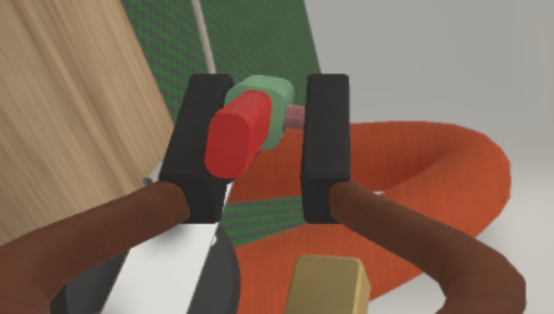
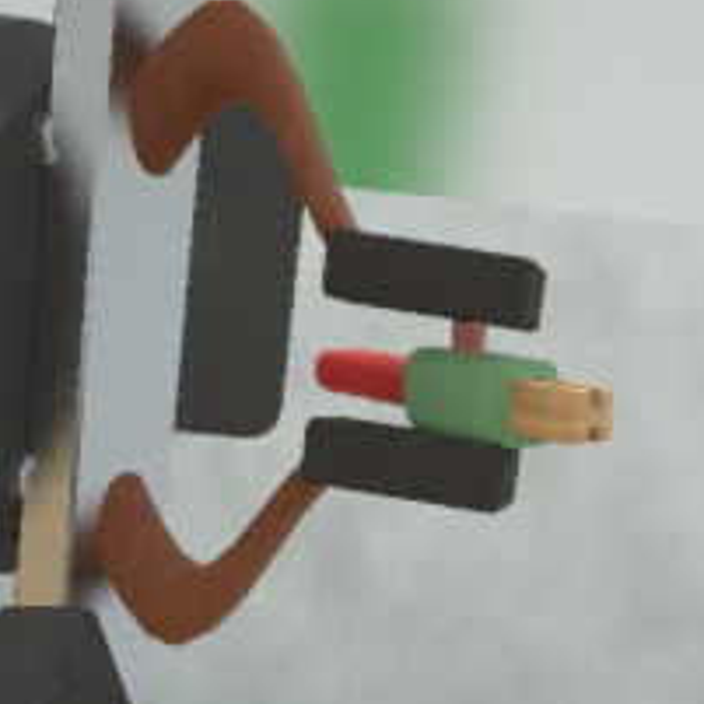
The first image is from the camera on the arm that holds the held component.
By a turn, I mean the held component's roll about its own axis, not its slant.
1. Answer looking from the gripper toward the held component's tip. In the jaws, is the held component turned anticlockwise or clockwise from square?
Clockwise

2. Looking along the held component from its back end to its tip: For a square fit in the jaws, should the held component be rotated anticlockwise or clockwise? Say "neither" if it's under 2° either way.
Anticlockwise
